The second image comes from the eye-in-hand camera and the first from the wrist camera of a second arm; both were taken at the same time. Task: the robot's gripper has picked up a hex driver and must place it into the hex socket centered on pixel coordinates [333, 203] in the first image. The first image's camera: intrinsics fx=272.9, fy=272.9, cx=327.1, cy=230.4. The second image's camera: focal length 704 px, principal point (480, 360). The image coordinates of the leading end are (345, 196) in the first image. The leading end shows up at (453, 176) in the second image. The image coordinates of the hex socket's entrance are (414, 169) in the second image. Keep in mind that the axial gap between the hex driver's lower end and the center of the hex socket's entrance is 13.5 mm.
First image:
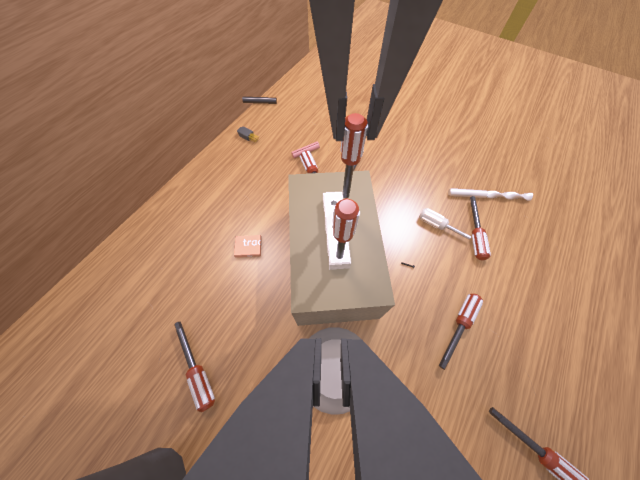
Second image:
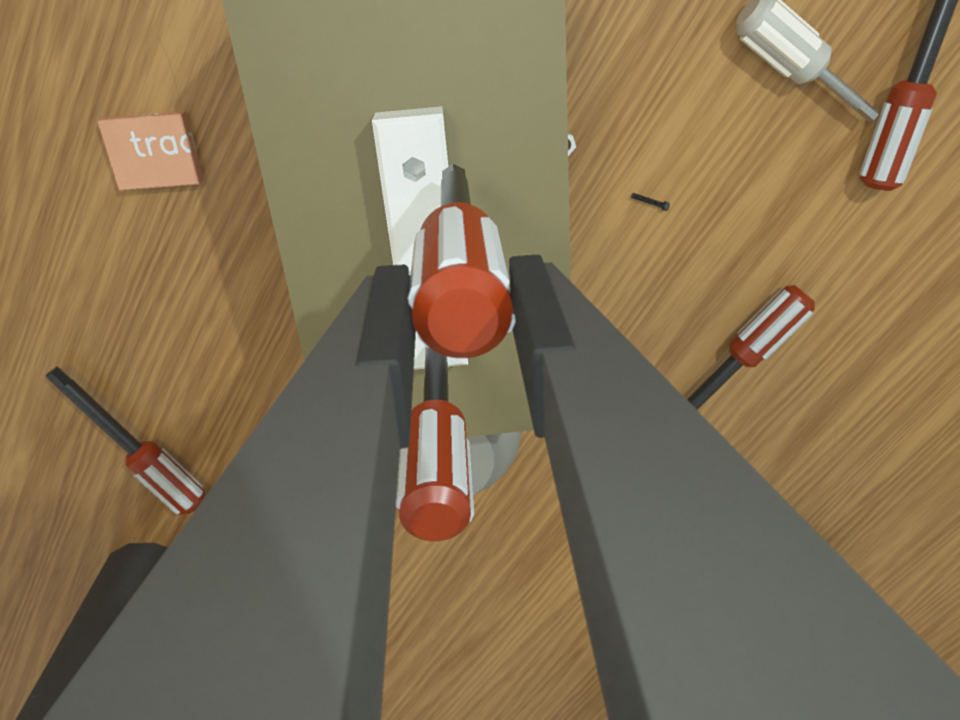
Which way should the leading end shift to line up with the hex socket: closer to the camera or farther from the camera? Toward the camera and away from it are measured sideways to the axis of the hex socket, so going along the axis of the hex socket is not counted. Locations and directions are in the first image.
Closer
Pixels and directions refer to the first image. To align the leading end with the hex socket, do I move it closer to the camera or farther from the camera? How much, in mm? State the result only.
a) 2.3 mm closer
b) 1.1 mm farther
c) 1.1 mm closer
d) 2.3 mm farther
a
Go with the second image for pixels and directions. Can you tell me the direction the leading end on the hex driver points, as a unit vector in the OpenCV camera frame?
[-0.05, -0.48, 0.88]
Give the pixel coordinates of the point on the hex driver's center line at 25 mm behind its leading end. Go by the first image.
(347, 182)
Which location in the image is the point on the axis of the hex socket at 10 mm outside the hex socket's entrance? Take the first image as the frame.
(334, 198)
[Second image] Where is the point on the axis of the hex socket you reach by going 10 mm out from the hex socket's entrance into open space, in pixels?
(413, 176)
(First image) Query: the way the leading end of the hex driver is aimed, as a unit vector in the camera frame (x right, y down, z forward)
[-0.02, 0.46, 0.89]
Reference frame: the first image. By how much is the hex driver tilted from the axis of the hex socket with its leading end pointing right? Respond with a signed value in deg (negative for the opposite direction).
0
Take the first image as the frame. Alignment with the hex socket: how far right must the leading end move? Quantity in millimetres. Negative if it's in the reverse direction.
-13.0
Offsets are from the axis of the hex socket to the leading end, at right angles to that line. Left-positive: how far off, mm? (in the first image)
-13.0 mm
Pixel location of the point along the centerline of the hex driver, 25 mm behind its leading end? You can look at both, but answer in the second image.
(455, 197)
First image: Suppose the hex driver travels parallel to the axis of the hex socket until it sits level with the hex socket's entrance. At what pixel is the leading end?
(344, 202)
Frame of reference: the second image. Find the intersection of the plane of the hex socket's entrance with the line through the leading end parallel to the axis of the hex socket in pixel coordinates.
(453, 166)
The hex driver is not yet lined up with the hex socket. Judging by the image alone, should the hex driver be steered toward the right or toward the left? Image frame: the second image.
Toward the left
